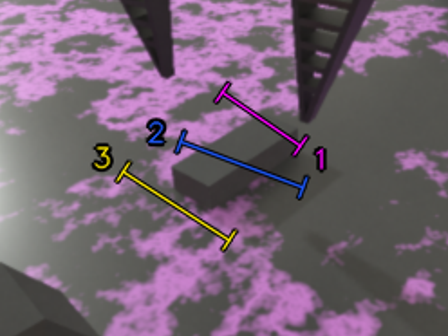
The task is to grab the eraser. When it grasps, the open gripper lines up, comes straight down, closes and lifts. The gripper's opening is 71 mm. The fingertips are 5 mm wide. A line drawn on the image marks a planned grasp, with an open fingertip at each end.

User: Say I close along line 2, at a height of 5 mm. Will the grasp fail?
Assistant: No.
